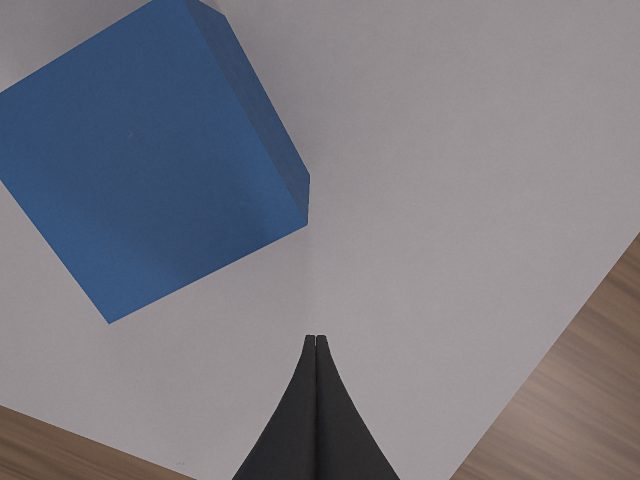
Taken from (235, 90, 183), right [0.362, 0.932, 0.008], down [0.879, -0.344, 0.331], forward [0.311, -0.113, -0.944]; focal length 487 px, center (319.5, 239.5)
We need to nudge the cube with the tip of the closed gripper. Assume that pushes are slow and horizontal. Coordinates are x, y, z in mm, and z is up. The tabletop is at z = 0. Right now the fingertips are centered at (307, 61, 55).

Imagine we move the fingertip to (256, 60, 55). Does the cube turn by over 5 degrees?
Yes

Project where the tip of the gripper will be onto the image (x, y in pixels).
(239, 190)

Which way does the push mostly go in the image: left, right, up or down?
up

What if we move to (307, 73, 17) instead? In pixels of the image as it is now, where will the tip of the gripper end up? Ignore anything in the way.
(343, 279)

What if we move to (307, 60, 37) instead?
(311, 316)

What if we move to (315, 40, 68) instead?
(256, 414)

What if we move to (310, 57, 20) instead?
(306, 303)

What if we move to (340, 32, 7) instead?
(278, 367)
